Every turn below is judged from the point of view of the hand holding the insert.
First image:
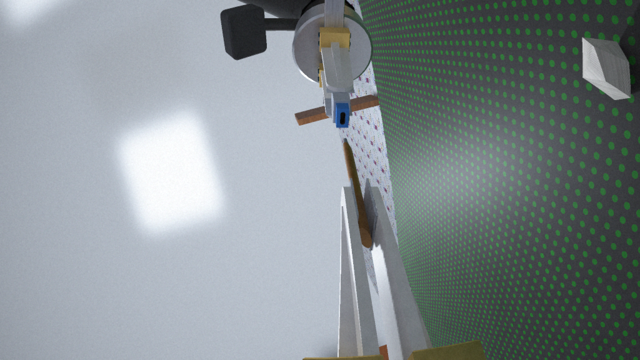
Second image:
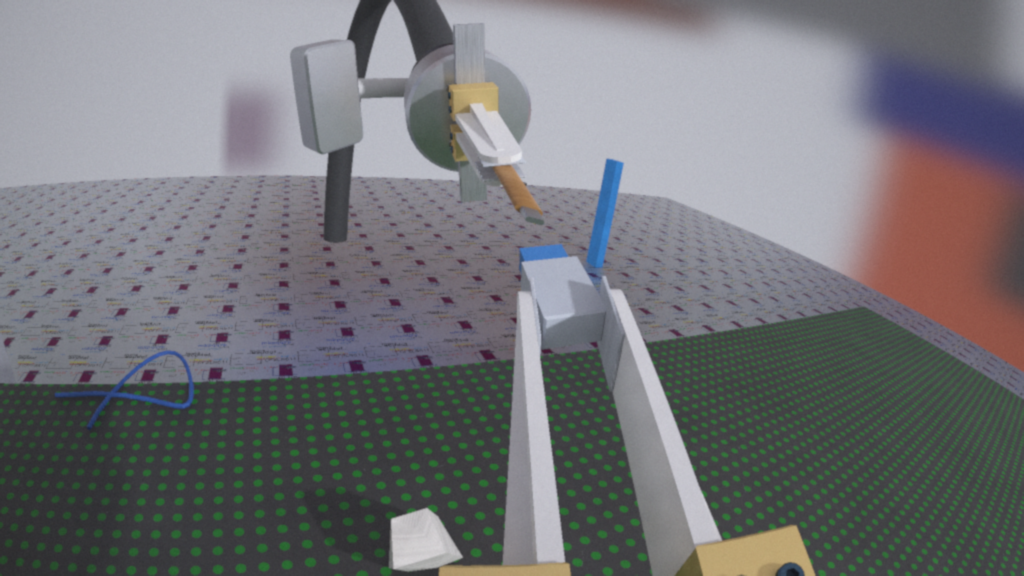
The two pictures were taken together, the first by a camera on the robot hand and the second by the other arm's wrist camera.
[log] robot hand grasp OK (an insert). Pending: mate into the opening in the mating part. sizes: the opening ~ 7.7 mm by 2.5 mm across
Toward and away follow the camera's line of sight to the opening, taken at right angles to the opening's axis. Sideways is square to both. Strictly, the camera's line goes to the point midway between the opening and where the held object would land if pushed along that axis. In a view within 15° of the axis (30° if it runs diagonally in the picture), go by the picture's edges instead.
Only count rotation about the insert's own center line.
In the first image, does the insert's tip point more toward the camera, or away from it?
Away
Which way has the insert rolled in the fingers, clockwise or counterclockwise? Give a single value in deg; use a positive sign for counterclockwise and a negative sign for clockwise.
22.2
